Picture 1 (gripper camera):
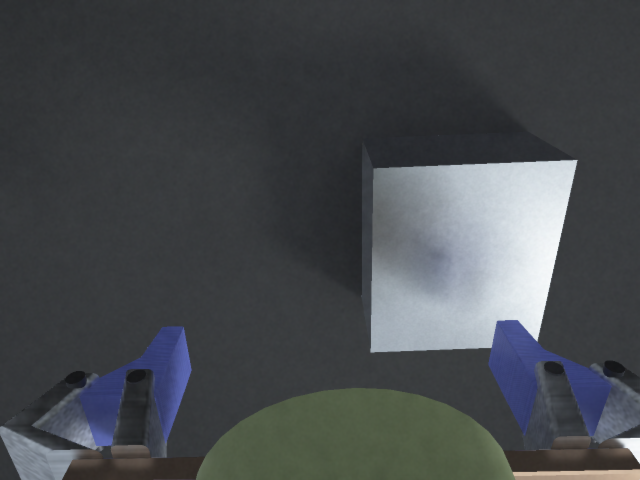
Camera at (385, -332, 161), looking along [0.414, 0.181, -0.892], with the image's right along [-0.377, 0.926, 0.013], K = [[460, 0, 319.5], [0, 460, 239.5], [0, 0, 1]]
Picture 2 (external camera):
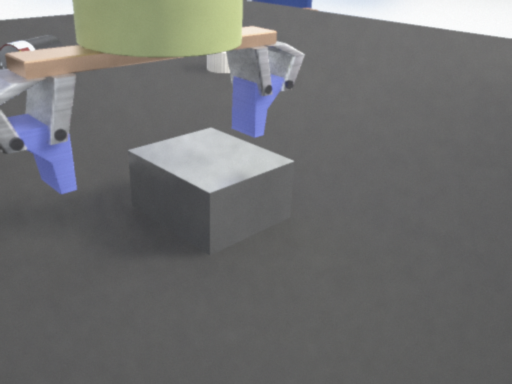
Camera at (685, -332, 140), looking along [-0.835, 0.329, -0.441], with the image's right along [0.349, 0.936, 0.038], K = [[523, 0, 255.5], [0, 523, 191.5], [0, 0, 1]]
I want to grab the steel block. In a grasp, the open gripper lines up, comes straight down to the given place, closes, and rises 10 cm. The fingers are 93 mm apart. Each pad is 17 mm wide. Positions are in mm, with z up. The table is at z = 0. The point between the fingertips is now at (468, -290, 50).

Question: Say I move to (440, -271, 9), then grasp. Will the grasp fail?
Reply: No
